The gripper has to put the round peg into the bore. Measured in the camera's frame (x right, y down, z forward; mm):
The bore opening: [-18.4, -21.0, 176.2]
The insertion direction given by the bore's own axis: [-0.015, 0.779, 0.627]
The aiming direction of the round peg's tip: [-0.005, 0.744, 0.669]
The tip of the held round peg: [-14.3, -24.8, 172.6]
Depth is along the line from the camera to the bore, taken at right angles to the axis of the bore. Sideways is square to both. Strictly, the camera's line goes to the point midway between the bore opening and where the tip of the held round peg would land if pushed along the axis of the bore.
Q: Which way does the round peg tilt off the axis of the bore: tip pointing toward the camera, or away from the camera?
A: away
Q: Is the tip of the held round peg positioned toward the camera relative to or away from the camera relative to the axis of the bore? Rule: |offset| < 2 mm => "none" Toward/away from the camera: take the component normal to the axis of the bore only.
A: none
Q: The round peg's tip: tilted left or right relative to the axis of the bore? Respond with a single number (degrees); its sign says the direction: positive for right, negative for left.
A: 0.9
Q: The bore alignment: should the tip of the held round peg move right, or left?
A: left
